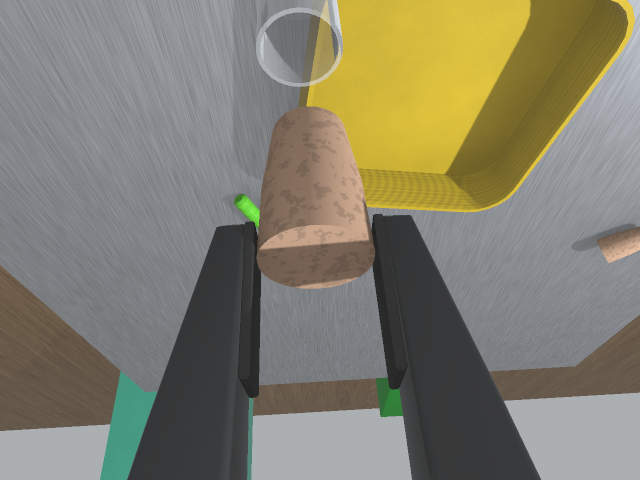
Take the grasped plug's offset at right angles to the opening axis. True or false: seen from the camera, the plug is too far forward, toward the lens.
True

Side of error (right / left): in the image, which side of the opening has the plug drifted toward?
Right
